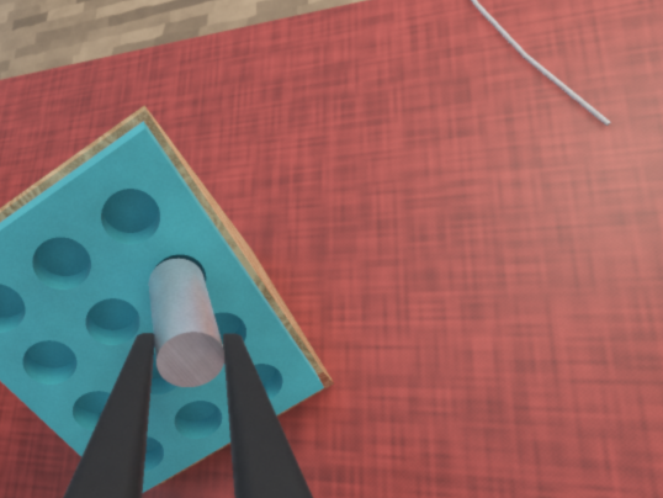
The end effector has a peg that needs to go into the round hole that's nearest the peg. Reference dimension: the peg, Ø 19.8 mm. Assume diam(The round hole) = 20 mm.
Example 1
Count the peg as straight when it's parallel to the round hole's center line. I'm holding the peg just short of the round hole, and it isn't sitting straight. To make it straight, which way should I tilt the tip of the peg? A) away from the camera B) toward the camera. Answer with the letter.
A
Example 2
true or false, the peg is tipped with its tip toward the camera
true
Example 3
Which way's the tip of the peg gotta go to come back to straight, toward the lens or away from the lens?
Away
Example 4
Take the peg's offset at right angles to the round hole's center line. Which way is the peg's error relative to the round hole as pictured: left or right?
Left
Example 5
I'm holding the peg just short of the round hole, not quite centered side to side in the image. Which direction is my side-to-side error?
Leftward.
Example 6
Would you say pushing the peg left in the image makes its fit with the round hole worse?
Yes
